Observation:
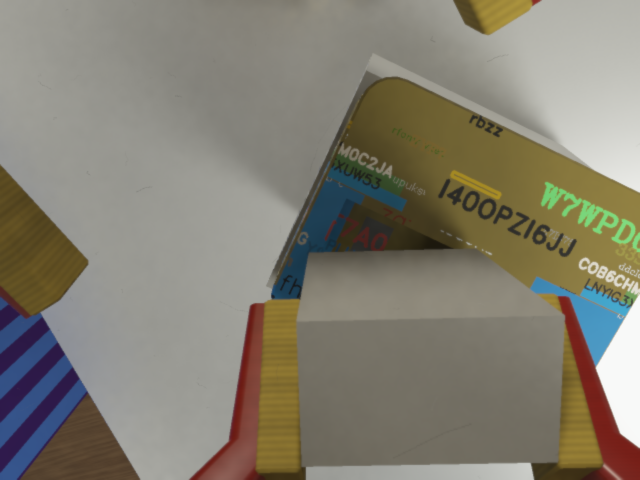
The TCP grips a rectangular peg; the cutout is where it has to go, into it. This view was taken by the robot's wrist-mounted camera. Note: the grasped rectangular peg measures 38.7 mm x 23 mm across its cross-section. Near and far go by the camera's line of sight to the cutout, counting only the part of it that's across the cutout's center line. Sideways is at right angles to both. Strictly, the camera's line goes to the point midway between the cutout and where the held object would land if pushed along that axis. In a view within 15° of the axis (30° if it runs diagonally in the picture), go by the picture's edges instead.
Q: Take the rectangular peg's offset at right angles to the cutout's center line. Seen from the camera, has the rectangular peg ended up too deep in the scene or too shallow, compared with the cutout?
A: Too deep

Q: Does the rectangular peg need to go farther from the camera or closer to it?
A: Closer to the camera, by 1 mm.

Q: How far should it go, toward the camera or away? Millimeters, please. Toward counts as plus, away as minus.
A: +1 mm

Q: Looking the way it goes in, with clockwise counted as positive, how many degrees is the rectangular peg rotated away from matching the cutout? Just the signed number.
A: -27

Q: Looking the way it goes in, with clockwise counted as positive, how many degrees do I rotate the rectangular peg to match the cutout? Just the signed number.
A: +27

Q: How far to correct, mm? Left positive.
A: -3 mm

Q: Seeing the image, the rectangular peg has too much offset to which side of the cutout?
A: The left
